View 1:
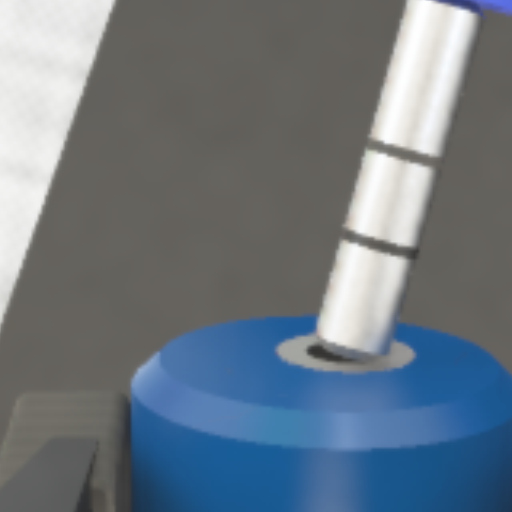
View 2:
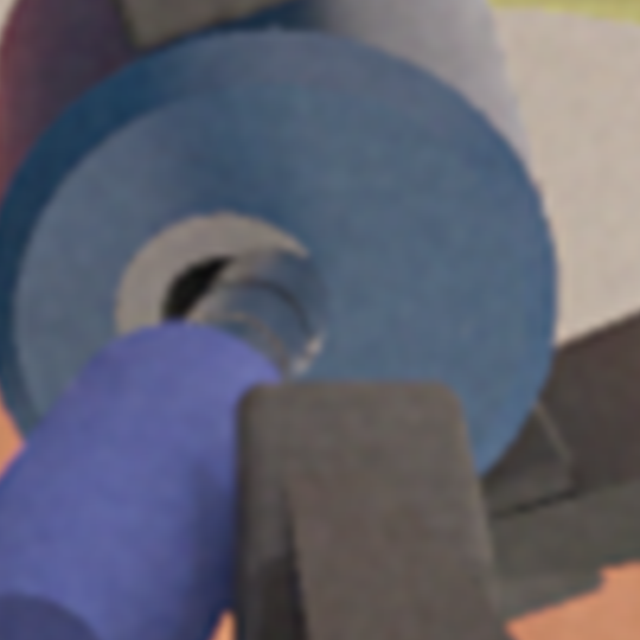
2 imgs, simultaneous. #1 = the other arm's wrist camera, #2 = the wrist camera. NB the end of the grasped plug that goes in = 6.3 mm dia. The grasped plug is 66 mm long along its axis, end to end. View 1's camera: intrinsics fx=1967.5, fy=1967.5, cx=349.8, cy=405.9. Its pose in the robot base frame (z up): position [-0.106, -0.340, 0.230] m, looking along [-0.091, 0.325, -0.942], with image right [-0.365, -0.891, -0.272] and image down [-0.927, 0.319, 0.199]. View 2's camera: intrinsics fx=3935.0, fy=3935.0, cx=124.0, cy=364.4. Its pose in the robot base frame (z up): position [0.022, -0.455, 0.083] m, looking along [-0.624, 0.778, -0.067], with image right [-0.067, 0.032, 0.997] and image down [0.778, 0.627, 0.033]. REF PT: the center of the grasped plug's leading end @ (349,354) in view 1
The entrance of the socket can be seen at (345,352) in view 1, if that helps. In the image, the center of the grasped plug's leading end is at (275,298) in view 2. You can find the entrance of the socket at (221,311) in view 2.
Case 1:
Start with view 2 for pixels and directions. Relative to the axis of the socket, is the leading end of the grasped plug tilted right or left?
right

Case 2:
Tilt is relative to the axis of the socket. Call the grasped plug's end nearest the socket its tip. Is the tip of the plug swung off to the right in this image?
Yes.

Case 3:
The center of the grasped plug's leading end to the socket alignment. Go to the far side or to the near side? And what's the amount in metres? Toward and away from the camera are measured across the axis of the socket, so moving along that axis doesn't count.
far side, 0.001 m

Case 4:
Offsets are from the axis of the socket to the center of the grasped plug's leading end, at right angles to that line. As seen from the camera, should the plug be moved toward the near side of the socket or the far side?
far

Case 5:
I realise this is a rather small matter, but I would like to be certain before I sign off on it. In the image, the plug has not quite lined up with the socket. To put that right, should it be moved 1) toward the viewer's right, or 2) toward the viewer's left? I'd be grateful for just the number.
2

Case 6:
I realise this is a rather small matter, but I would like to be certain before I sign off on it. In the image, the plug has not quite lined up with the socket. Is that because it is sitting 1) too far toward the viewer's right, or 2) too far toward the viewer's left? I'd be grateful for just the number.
1

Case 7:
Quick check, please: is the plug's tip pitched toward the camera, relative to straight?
No

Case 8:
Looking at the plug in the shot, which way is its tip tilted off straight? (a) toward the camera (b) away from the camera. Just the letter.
b
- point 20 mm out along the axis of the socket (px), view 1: (355,114)
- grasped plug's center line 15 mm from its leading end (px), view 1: (399,177)
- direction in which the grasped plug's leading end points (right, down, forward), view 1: [-0.27, 0.95, 0.16]
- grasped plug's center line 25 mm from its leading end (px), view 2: (198,415)
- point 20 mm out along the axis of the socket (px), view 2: (233,476)
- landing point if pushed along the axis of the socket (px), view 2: (274,293)
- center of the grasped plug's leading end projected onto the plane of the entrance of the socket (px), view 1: (348,363)

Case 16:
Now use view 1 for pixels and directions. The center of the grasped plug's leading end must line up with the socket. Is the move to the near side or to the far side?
far side
